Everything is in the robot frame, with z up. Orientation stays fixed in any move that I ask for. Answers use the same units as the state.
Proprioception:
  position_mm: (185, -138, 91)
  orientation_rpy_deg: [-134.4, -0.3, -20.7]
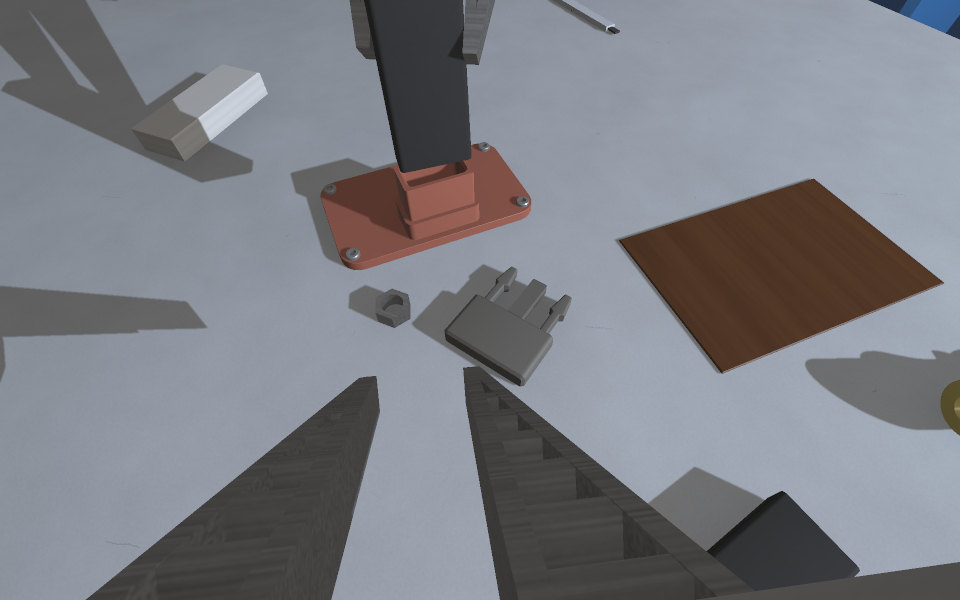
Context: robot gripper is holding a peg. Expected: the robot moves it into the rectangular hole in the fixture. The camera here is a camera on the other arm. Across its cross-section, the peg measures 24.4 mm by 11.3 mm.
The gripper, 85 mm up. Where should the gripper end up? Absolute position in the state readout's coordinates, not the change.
(185, -138, 176)

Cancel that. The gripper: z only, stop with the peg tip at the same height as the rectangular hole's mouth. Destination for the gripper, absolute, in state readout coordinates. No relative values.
(185, -138, 65)
